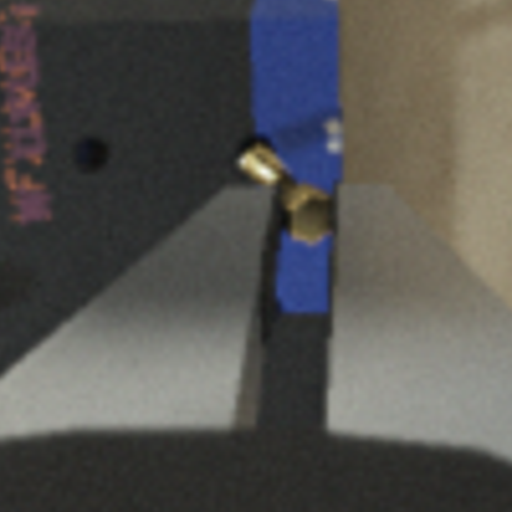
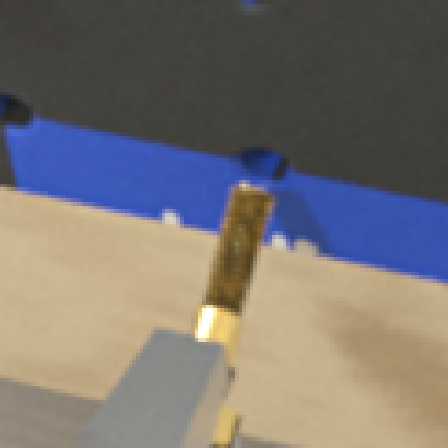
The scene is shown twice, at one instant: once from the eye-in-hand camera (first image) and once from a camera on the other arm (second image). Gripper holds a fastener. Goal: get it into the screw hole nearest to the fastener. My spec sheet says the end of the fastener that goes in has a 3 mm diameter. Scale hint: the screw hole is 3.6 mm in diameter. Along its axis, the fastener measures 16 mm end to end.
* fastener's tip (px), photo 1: [257, 160]
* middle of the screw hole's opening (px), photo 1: [258, 152]
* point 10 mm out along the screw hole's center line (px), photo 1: [251, 190]
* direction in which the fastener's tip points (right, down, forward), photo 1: [-0.38, -0.26, 0.89]
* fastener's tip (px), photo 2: [254, 191]
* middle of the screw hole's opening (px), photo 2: [263, 168]
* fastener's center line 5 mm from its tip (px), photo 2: [234, 265]
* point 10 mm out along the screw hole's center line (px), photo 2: [214, 290]
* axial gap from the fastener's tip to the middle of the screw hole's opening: 2 mm
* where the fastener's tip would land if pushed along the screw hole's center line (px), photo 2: [263, 168]
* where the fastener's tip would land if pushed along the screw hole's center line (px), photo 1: [258, 152]

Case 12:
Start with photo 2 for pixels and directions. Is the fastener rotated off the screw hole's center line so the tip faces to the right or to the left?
left

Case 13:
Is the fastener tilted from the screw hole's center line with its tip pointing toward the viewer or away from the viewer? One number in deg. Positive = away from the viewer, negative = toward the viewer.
-21

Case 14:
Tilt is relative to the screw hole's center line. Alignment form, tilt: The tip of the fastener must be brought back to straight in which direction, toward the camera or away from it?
The tip must be brought back 21° away from the camera.

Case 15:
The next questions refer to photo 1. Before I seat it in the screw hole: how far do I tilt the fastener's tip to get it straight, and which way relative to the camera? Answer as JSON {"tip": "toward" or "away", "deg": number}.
{"tip": "toward", "deg": 5}
